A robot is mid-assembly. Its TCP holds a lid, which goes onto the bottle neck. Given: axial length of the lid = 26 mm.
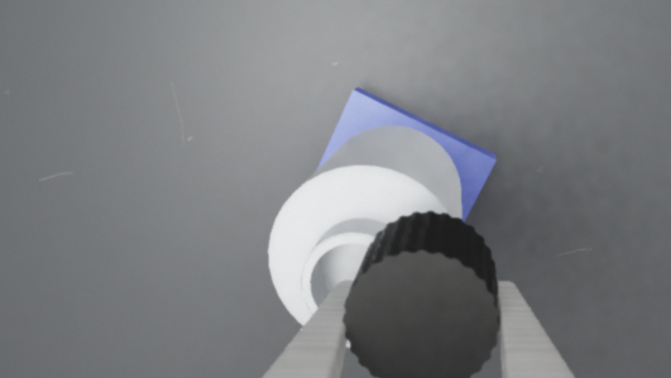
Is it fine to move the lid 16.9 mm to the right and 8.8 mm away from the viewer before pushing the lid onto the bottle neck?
Not yet. That move goes the wrong way. Swing the lid's rear end 3° toward the viewer, pivoting on its leading end. Move the lid 16.9 mm to the left and 8.8 mm away from the viewer. Then push it straight on.
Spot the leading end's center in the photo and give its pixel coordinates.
(429, 274)
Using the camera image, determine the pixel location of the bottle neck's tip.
(354, 286)
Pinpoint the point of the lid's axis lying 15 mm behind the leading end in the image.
(424, 300)
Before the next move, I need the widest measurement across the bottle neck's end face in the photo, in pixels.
106
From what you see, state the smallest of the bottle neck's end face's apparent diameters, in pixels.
98
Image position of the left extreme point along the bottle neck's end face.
(303, 272)
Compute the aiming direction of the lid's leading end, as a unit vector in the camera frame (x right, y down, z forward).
[0.06, -0.28, 0.96]
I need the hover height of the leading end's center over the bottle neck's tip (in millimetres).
2.0
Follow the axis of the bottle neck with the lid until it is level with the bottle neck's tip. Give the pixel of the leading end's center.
(429, 271)
